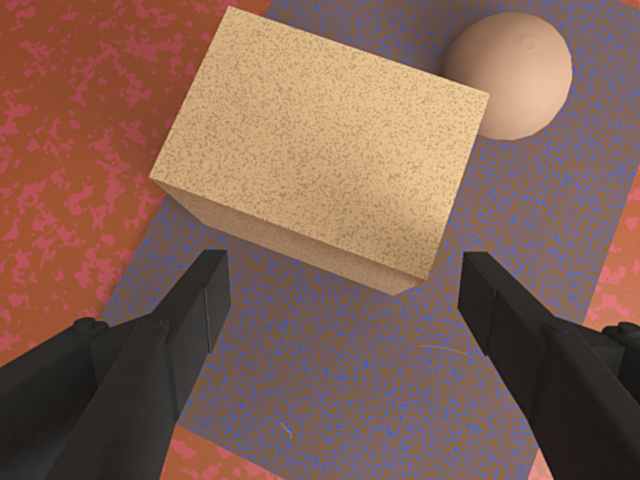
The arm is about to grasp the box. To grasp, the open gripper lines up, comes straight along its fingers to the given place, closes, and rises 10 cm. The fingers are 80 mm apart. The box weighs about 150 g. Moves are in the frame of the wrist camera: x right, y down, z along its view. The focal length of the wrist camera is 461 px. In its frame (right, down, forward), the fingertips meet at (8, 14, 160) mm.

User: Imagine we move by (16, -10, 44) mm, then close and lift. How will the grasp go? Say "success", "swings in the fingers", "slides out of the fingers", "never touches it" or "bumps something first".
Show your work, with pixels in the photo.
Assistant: Open fingertips: (283, 246) and (465, 248)
Their height above the table: 33 mm
Way in: a finger hits the box at (279, 236).
Answer: bumps something first

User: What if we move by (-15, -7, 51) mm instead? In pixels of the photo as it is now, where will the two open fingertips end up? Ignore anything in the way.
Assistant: (219, 254) and (394, 255)

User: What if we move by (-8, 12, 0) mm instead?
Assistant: (207, 313) and (437, 315)

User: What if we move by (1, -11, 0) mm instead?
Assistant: (231, 246) and (462, 247)

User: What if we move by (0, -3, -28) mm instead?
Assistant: (209, 275) and (490, 277)

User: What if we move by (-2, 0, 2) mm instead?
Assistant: (225, 277) and (453, 279)

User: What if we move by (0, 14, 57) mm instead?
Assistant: (253, 298) and (423, 299)
